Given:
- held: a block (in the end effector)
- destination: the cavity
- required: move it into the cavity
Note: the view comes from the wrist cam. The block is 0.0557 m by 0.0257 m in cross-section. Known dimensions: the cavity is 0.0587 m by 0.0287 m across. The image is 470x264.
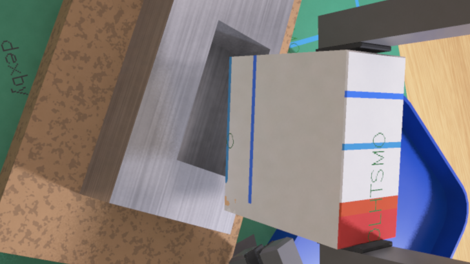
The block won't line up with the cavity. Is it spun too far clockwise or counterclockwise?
It's spun 19° too far counterclockwise.
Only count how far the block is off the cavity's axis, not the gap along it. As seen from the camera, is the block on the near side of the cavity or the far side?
near
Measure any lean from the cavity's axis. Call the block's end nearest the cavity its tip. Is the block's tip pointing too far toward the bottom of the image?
No
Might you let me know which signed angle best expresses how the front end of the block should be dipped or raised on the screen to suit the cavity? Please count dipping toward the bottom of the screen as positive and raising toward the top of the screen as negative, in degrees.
+3°
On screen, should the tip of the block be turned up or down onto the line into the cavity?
down
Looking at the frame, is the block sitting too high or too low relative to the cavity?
Too low
